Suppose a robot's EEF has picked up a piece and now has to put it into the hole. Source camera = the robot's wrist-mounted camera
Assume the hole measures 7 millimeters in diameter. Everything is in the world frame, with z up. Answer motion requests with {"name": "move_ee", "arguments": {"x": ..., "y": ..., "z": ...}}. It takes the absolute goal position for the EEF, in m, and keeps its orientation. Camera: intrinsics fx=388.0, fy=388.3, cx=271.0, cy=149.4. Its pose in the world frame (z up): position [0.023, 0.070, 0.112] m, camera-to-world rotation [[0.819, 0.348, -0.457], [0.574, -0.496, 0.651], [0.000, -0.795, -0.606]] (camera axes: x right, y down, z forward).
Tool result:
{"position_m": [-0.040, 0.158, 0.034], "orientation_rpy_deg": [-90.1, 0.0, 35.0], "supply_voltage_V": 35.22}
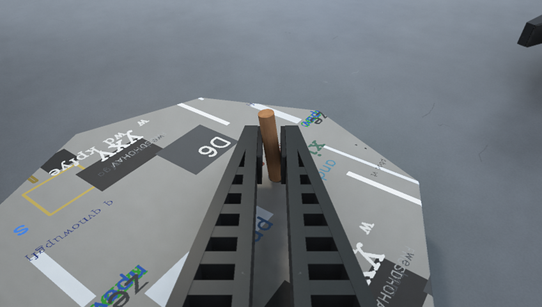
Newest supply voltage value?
35.22 V
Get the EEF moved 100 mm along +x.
{"name": "move_ee", "arguments": {"x": 0.060, "y": 0.158, "z": 0.034}}
